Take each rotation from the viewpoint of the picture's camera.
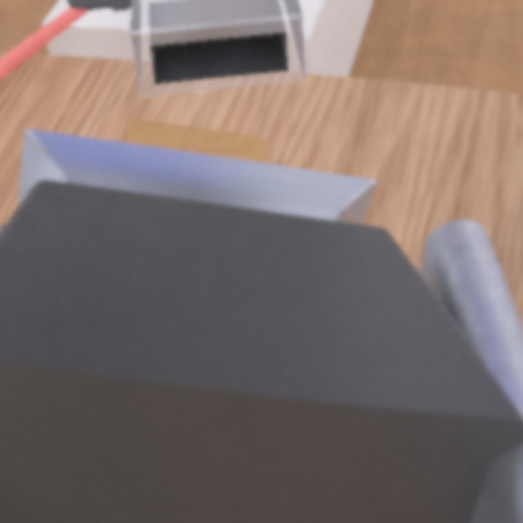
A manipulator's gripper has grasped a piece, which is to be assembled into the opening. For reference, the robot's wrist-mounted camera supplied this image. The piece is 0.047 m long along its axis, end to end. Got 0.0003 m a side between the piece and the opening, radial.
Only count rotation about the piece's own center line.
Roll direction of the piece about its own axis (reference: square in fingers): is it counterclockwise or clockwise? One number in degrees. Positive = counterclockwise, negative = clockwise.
-9.9
